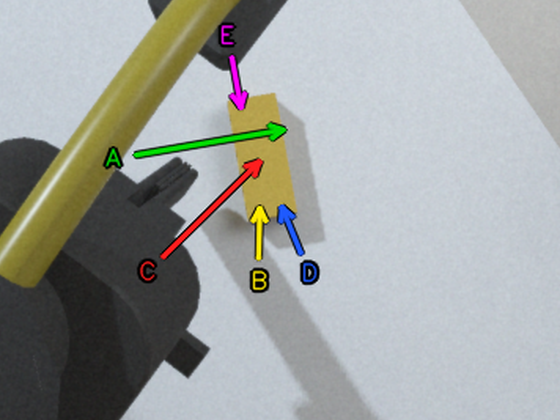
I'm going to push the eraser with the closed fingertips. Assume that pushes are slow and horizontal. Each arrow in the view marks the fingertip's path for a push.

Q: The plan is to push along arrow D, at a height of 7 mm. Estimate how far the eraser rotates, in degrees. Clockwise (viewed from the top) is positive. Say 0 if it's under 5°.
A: 0
